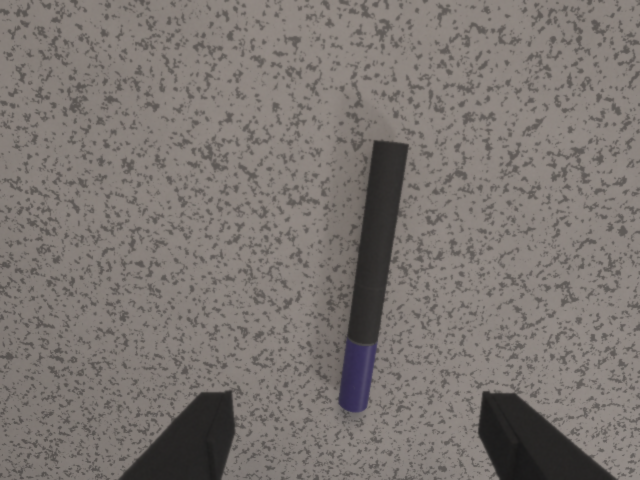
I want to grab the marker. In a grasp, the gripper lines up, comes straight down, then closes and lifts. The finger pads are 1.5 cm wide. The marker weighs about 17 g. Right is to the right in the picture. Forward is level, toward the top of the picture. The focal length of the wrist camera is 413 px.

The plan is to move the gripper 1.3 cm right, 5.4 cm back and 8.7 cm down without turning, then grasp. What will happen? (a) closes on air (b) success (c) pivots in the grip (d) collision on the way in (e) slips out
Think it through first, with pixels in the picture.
Open fingertips: (298, 385) and (437, 386)
Their height above the table: 0.7 cm
Way in: clear.
The fingers overlap it by 0.9 cm from their tips.
Width at the pads: 1.6 cm
Once gripped, the pads press on it head-on.
Weight: about 17 g
Center of mass: (370, 285), 6.0 cm horizontally from the middle of where it's gripped
The pads can hold that.
Answer: b

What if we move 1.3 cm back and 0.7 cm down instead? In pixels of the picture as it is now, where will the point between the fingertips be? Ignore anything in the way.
(353, 428)
